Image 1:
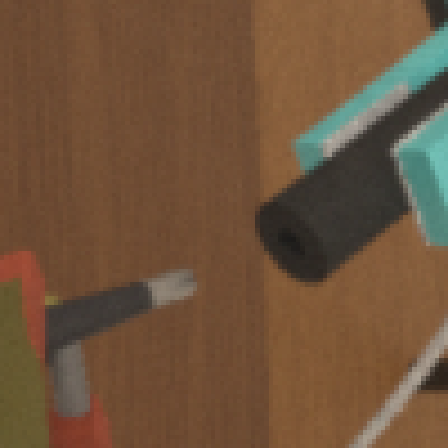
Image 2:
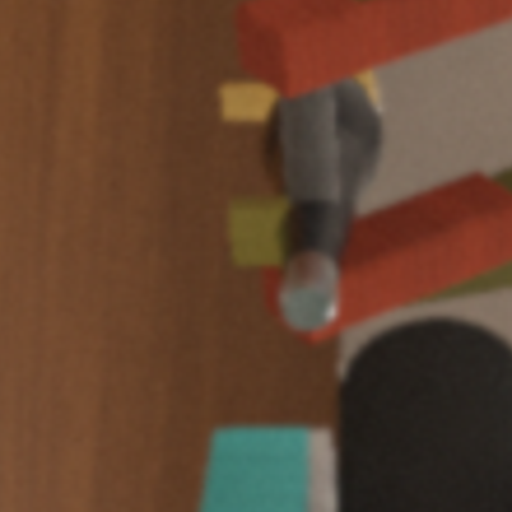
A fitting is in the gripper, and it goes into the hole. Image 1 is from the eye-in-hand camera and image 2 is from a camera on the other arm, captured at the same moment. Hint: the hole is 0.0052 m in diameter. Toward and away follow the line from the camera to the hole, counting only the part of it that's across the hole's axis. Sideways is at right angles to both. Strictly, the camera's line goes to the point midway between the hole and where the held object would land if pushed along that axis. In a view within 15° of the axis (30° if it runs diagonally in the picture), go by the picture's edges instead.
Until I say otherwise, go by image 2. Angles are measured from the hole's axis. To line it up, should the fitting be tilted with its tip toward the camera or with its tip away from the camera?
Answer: Tilt it 14° with its tip away from the camera.
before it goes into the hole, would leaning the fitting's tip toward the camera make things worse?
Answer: yes
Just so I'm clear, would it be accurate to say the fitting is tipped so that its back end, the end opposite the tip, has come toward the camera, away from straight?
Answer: No
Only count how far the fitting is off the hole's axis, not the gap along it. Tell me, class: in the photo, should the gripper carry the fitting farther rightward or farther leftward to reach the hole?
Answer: It should carry it farther rightward.
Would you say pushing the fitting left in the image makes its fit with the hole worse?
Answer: Yes
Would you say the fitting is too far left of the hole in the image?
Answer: Yes
